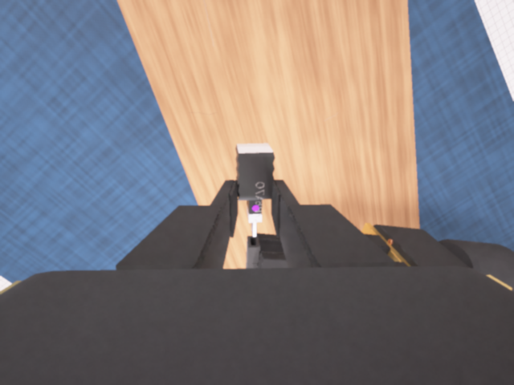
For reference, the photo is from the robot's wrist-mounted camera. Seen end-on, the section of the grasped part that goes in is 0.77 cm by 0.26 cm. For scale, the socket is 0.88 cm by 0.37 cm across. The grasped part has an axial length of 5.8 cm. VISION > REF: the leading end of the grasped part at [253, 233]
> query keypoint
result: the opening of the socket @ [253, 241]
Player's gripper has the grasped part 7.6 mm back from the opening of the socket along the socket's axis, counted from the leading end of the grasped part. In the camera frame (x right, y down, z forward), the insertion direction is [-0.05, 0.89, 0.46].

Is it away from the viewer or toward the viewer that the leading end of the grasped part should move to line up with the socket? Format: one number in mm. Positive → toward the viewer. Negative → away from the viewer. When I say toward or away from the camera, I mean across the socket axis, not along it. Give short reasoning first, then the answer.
Leading end at [253, 233], socket at [253, 241]
Gap along the axis ≈ 7.6 mm
Pushed straight in, it lands at [253, 242]
Its miss has a component of 1.6 px toward the viewer
Scale that way ≈ 0.9 px/mm
Offset = 1.6 / 0.9 = 1.8 mm
Answer: -1.8
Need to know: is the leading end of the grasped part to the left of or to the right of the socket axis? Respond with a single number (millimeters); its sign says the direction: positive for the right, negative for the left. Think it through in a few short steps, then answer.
Leading end at [253, 233], socket at [253, 241]
Gap along the axis ≈ 7.6 mm
Pushed straight in, it lands at [253, 242]
Its miss has a component of 0.3 px to the right
Scale that way ≈ 1.48 px/mm
Offset = 0.3 / 1.48 = 0.2 mm
Answer: 0.2
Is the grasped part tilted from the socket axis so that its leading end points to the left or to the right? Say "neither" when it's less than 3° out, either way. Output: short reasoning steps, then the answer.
Leading end at [253, 233]
50 mm back along its center line: [254, 161]
If it were straight, that would be at [257, 162]
The difference has a component of 3.6 px to the left
At about 1.73 px/mm, that's 3.6 / 1.73 = 2.1 mm
Its back end leans asin(2.1 / 50) = 2° that way, so its leading end points to the right
Answer: neither
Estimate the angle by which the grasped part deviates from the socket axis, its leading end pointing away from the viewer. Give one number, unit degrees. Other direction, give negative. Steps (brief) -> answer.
Leading end at [253, 233]
50 mm back along its center line: [254, 161]
If it were straight, that would be at [257, 162]
The difference has a component of 0.9 px away from the viewer
At about 0.6 px/mm, that's 0.9 / 0.6 = 1.5 mm
Its back end leans asin(1.5 / 50) = 2° that way, so its leading end points toward the viewer
Answer: -2
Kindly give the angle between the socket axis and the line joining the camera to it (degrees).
53°
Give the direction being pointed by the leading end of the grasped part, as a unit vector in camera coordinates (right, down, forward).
[-0.01, 0.90, 0.43]
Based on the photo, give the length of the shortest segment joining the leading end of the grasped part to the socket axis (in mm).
1.8 mm
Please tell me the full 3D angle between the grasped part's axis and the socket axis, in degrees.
3°
